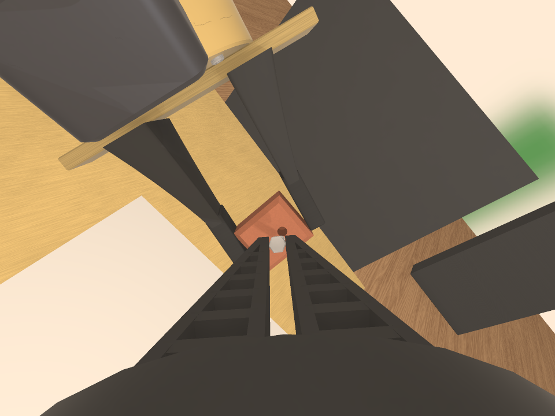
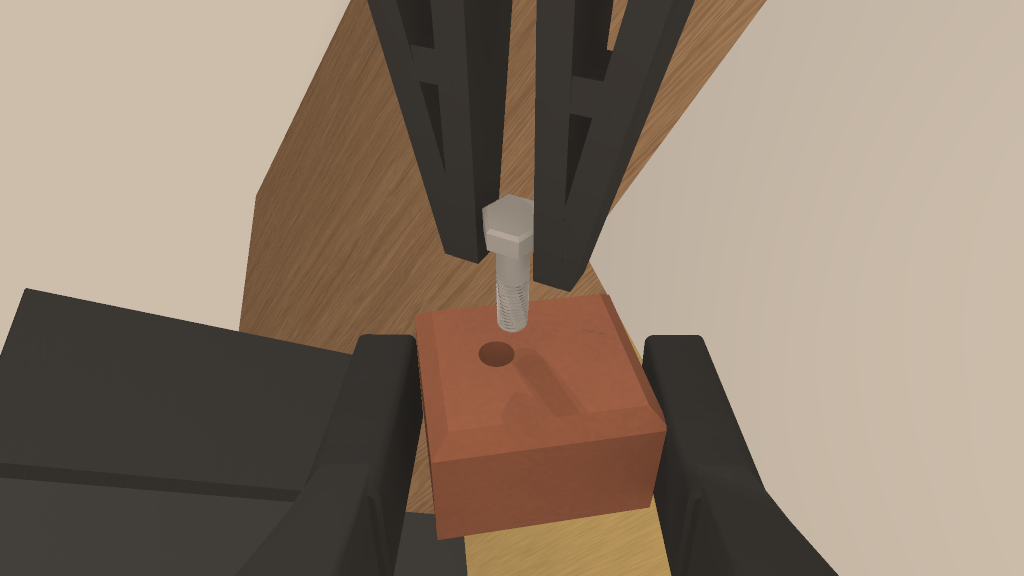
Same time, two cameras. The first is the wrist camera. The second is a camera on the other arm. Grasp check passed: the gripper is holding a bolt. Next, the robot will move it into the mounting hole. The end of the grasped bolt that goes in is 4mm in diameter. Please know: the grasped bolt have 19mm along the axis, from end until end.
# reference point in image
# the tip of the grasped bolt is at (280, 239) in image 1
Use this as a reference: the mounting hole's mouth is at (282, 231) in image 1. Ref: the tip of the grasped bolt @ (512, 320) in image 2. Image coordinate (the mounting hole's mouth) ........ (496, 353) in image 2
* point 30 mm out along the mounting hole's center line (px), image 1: (283, 253)
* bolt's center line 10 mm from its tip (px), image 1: (279, 242)
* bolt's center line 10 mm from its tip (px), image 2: (512, 270)
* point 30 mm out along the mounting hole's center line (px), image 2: (499, 142)
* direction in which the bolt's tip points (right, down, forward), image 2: [0.00, 0.61, 0.79]
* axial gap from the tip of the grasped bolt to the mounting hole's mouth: 3.9 mm
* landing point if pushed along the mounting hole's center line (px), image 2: (511, 342)
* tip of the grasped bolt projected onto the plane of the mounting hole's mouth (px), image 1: (280, 237)

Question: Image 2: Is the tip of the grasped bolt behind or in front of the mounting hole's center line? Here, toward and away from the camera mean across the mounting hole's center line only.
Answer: behind

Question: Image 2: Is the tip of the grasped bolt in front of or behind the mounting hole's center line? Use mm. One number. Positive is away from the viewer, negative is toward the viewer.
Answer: 2.1

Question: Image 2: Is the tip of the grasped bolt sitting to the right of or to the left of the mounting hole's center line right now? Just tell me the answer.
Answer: right

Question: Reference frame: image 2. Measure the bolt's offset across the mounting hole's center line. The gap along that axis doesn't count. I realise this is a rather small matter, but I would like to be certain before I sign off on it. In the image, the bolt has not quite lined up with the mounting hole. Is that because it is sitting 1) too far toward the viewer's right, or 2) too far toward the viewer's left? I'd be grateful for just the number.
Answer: 1

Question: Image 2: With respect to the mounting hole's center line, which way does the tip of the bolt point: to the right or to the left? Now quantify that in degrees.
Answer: right, 1.1°

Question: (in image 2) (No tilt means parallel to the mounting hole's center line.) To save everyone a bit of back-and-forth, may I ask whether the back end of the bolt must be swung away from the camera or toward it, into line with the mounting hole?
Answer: Away

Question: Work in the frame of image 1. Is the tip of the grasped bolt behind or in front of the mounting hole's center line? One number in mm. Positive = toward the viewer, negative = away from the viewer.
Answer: -2.8
